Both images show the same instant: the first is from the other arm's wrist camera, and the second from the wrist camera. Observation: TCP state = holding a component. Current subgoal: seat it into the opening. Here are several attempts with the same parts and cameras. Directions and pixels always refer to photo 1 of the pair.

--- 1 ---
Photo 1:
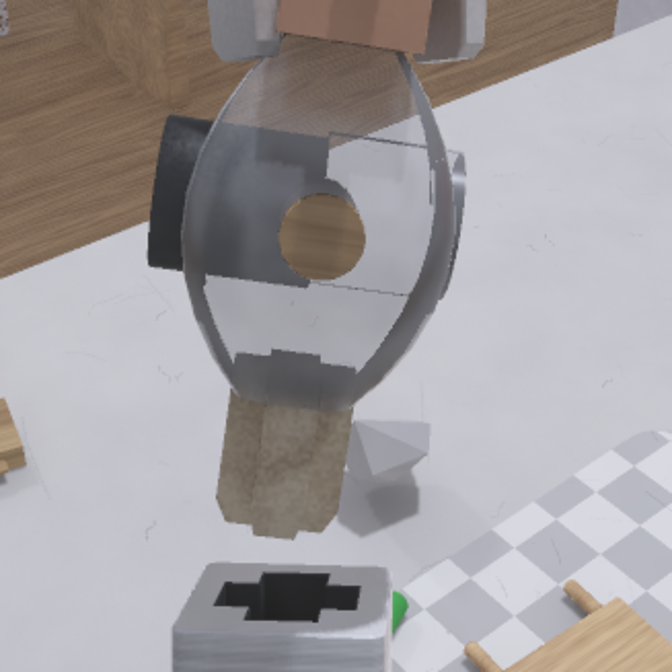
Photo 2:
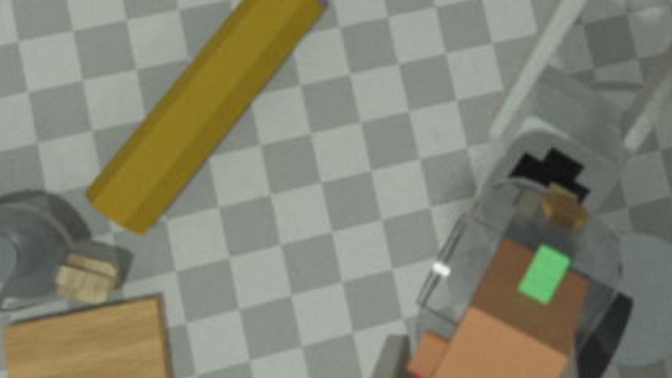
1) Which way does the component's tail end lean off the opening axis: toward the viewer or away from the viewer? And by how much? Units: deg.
3.2° toward
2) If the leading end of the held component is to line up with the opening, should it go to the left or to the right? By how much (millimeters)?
2.0 mm right
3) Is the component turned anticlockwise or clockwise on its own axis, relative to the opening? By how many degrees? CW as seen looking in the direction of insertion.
6.9° anticlockwise
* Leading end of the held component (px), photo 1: [273, 520]
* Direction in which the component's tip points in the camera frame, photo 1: [-0.15, 0.97, 0.17]

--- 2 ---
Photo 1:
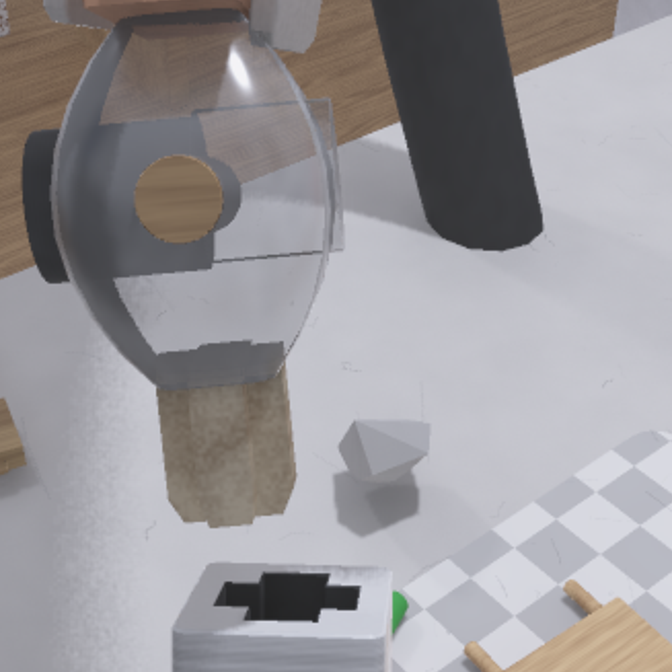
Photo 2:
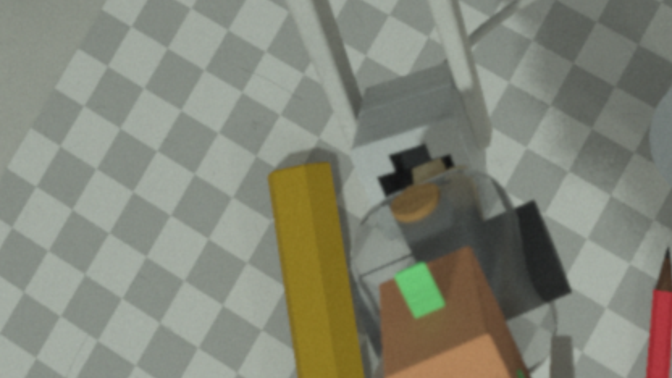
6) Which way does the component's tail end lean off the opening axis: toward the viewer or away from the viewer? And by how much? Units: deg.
2.1° away
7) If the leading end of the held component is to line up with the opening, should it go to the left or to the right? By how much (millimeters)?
6.6 mm right
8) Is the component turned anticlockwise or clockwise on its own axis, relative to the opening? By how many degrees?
2.8° anticlockwise
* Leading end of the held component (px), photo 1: [236, 513]
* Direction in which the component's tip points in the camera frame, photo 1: [0.09, 0.99, 0.10]

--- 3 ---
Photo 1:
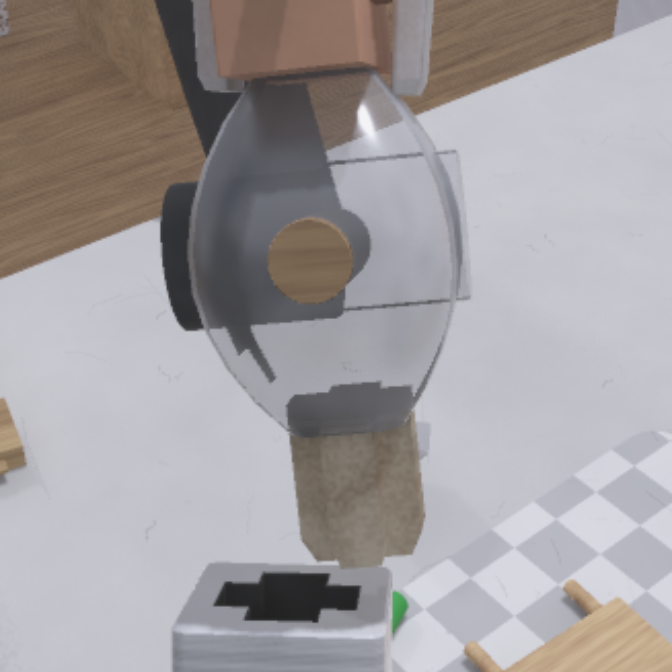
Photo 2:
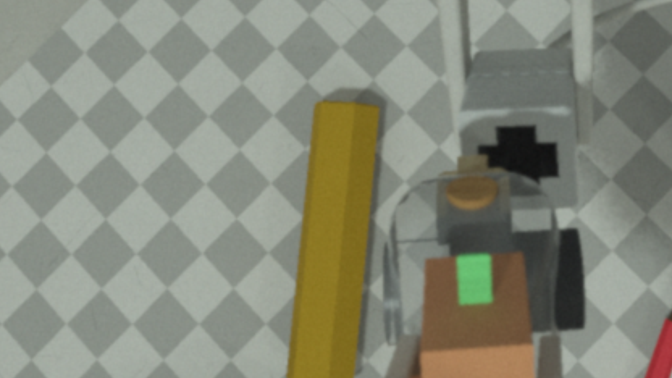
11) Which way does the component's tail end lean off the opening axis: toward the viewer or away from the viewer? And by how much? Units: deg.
0.5° away
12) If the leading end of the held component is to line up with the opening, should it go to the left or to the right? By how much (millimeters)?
9.7 mm left
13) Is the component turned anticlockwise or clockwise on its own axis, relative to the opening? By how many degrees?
2.7° clockwise
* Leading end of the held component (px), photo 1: [366, 551]
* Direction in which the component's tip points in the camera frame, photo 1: [0.10, 0.99, 0.12]
